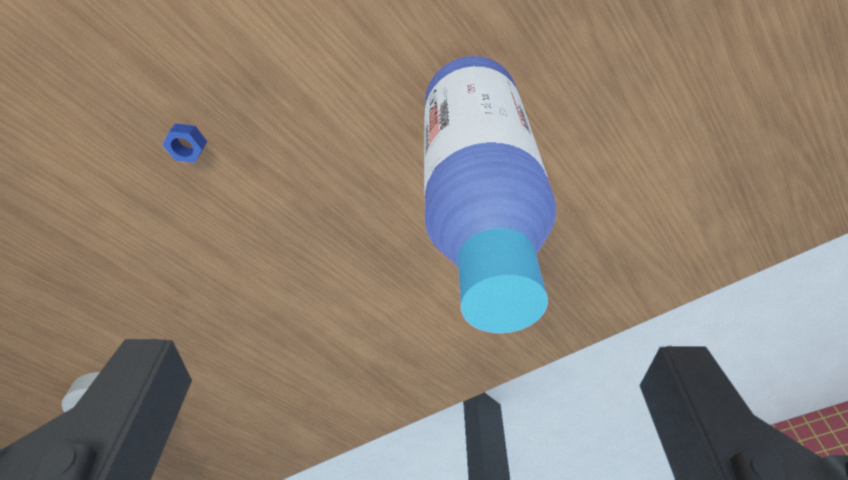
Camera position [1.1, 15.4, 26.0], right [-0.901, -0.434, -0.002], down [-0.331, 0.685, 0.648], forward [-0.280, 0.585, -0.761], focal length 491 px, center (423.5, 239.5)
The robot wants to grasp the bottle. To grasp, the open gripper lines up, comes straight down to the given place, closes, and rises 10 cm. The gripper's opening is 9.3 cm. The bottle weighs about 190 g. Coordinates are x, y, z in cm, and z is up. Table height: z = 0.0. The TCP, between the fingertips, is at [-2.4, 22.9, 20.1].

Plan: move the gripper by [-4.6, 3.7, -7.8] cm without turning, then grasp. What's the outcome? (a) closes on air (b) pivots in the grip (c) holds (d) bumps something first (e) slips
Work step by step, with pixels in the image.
Open fingertips: [366, 275] and [603, 279]
Their height above the table: 12.3 cm
Way in: clear.
The fingers overlap it by 2.9 cm from their tips.
They meet a corner or a slope.
That's too steep for friction to hold.
Answer: e
